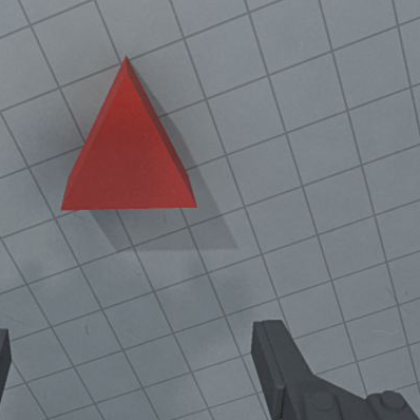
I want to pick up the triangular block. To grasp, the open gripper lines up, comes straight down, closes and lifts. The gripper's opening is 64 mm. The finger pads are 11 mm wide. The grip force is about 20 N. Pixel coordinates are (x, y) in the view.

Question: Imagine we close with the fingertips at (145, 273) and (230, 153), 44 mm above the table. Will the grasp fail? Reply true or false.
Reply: true
